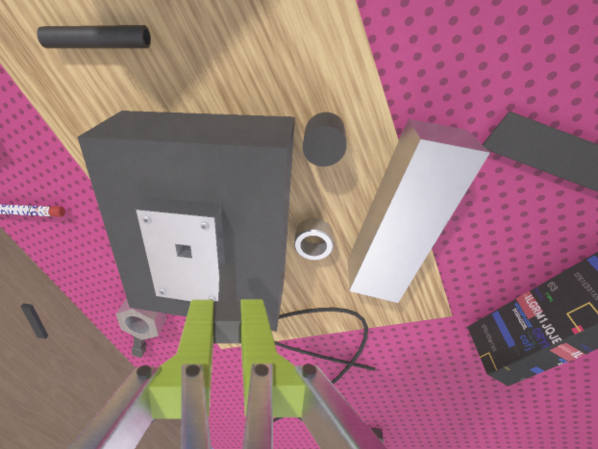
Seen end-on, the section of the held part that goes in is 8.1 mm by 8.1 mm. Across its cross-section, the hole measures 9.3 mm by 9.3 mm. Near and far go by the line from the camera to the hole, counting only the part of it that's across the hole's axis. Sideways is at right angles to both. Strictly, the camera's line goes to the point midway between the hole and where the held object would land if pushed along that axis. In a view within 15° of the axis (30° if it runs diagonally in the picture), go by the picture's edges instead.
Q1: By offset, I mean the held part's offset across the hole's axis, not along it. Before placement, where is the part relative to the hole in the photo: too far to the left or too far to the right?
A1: It's too far to the right.
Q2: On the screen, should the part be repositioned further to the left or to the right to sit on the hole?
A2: It should be repositioned further to the left.
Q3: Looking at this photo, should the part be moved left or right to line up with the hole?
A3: It should be moved left.
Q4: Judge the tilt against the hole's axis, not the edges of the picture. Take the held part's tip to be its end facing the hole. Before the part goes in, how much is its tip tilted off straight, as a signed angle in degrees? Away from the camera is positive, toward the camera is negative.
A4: +16°
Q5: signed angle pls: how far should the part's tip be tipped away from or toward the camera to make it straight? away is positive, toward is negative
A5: -16°
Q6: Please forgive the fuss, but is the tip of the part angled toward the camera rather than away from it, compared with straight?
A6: No
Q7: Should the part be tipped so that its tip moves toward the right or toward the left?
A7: Its tip should move toward the right.
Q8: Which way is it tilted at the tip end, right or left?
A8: left
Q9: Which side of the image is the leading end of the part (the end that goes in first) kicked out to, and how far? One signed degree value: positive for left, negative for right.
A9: 8°
